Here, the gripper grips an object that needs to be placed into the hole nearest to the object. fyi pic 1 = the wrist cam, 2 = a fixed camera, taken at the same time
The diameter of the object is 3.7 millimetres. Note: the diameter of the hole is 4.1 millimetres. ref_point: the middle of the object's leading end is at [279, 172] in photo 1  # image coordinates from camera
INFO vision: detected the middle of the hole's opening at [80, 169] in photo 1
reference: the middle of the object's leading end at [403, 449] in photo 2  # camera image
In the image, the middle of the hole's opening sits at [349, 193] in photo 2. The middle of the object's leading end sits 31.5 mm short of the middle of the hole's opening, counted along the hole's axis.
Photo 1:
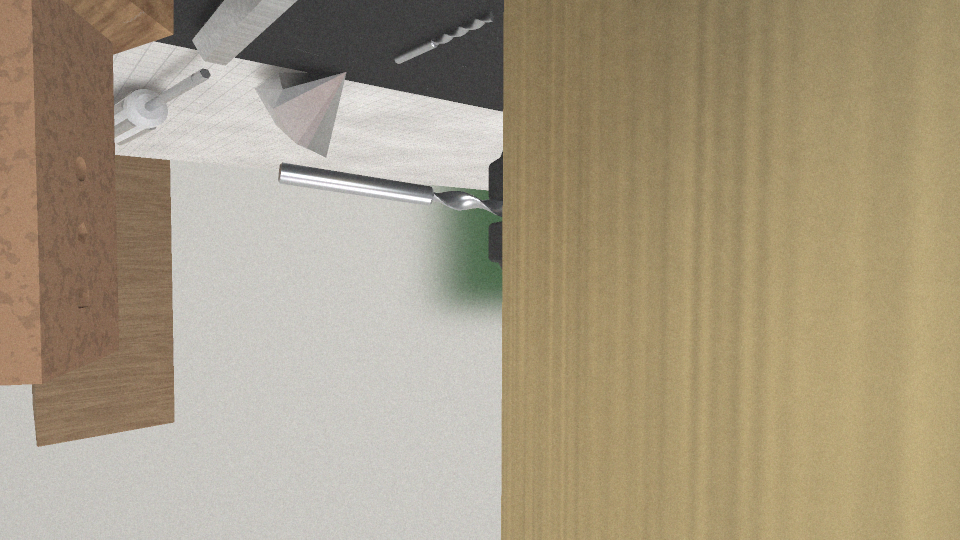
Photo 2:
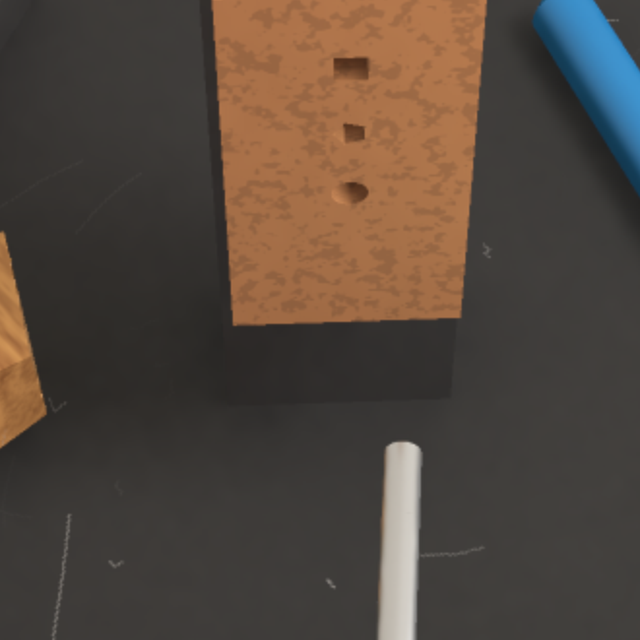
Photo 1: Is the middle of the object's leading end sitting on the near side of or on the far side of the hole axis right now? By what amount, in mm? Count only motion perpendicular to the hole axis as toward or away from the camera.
Near side, 3.7 mm
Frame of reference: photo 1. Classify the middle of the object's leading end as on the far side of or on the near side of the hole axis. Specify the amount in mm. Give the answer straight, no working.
Near side, 3.7 mm
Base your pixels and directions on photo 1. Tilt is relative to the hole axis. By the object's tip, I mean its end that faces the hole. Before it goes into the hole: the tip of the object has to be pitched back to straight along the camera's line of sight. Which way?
Away from the lens
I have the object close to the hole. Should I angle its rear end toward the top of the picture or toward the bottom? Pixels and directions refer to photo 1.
Top
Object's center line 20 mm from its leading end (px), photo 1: [394, 190]
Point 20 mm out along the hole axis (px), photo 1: [211, 173]
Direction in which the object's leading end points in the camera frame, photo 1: [-0.94, -0.11, -0.32]
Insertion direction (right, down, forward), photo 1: [-0.97, 0.00, -0.22]
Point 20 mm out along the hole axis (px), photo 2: [359, 351]
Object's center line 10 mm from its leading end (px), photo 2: [399, 535]
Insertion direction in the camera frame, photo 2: [-0.02, -0.77, 0.64]
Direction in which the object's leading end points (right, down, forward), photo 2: [0.08, -0.69, 0.72]
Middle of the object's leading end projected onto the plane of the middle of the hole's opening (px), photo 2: [384, 192]
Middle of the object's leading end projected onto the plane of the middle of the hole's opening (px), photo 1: [69, 165]
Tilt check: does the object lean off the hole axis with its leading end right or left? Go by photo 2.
Right
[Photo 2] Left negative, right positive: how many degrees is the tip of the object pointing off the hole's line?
5°
